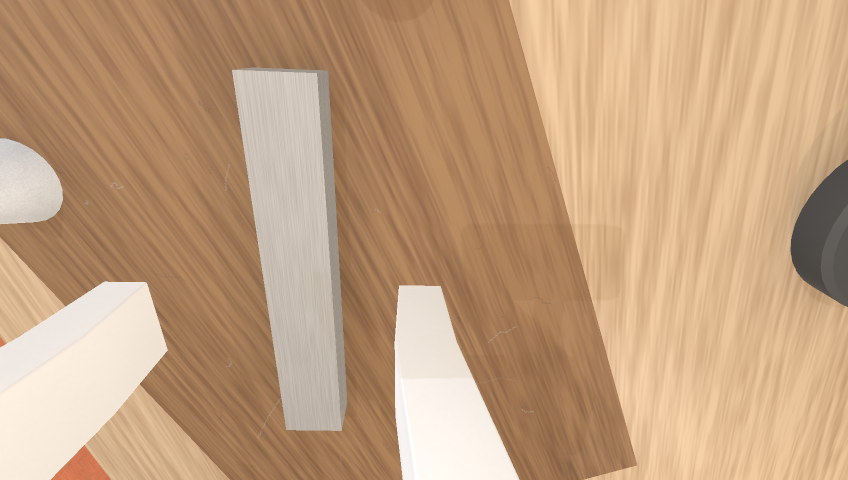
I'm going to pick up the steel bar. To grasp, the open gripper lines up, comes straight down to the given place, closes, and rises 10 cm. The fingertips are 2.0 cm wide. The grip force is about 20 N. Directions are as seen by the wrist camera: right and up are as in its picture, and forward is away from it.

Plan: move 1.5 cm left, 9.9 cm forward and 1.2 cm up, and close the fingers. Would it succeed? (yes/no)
yes

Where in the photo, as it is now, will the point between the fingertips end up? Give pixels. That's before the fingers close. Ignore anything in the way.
(320, 253)

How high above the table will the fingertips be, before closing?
1.1 cm

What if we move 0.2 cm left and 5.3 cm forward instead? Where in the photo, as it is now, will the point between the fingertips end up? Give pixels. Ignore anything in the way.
(323, 291)

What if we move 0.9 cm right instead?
(317, 319)

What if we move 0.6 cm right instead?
(305, 319)

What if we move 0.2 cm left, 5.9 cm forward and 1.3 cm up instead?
(329, 256)
